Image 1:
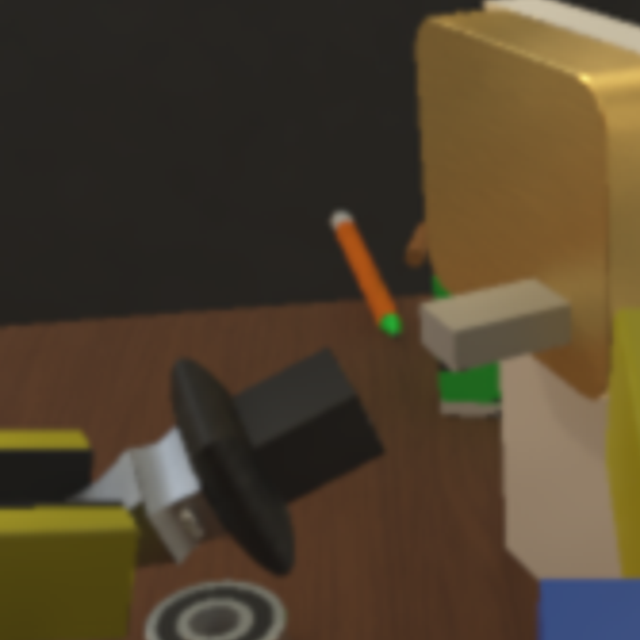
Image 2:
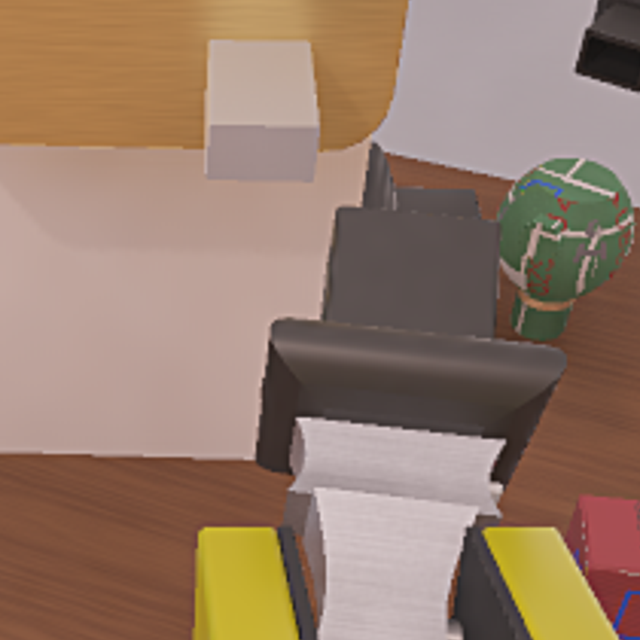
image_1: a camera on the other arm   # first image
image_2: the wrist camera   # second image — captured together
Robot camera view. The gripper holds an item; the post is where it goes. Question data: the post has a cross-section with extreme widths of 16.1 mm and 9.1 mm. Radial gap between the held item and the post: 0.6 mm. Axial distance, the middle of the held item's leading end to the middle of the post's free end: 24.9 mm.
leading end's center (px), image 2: (410, 245)
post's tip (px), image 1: (437, 337)
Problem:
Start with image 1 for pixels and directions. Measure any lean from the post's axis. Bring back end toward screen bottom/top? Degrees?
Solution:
Toward screen top, 13.9°
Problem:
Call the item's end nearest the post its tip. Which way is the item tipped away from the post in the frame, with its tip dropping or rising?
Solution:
rising
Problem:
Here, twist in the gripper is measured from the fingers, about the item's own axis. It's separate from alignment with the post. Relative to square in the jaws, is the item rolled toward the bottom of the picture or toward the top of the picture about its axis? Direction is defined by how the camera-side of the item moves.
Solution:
up
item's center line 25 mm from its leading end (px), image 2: (397, 405)
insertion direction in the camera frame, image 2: [0.05, -0.73, 0.68]
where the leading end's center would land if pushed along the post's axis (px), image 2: (393, 148)
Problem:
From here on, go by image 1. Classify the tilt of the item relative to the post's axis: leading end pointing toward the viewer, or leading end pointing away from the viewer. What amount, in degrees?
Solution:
14.8° toward
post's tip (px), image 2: (262, 153)
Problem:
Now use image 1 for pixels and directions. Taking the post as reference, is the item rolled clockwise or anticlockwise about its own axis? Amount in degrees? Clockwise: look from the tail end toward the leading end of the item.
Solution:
0.0°
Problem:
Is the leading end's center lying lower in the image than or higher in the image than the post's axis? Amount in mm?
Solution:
7.6 mm lower
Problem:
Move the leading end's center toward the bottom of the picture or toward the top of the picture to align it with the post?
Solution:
up
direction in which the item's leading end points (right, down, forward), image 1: [0.88, -0.46, 0.12]
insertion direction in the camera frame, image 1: [0.90, -0.22, 0.37]
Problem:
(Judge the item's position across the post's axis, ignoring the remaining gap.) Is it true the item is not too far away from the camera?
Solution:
Yes
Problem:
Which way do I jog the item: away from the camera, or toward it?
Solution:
away
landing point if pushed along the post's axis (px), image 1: (479, 367)
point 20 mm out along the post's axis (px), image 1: (344, 359)
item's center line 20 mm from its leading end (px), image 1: (260, 449)
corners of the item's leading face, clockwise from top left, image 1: (327, 344), (357, 393), (388, 454), (356, 402)
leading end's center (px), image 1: (357, 398)
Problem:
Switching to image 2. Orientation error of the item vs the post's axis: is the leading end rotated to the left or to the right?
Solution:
right
